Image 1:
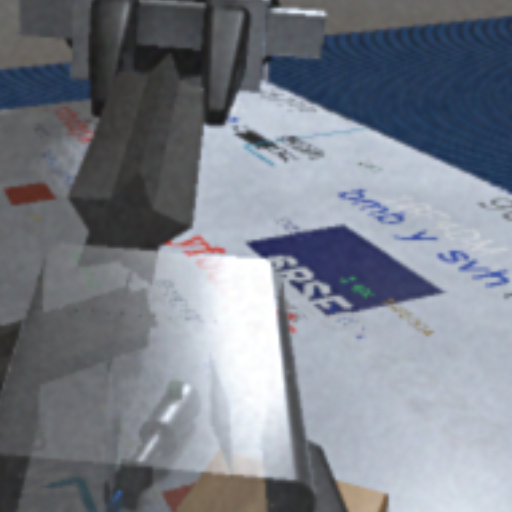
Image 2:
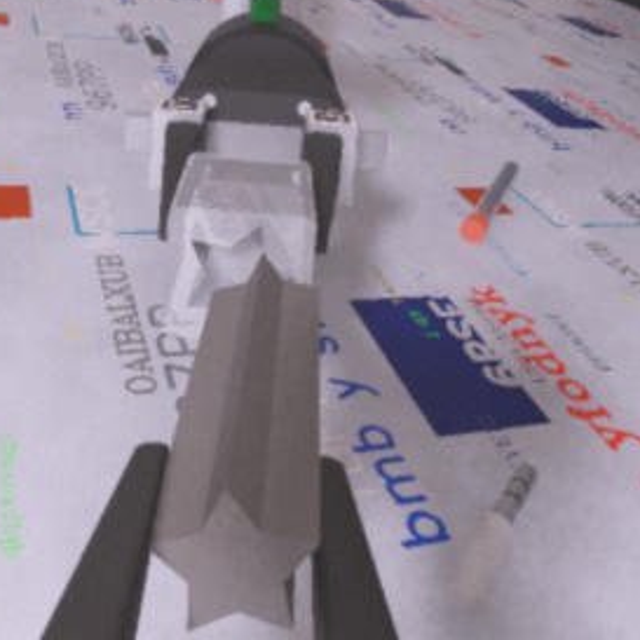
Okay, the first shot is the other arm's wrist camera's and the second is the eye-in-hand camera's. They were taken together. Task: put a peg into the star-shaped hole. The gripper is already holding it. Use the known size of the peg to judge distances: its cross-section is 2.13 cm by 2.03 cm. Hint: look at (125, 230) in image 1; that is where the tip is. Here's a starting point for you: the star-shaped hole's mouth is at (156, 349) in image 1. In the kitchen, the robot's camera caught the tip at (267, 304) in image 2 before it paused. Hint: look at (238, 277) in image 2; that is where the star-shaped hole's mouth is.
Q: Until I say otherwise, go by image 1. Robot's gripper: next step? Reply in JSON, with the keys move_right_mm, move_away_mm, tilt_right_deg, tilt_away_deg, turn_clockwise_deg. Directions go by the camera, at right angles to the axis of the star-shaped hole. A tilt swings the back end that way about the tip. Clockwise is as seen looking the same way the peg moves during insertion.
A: {"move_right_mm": 6.8, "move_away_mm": 5.8, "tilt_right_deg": -3, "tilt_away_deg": 0, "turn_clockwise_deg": 27}
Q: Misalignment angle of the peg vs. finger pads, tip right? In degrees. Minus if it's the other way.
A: -2
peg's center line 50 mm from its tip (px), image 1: (154, 118)
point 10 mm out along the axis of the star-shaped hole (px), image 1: (159, 308)
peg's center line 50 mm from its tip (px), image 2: (244, 484)
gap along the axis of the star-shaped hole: 2.24 cm
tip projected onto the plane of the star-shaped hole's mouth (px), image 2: (269, 255)
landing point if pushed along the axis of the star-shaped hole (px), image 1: (112, 309)
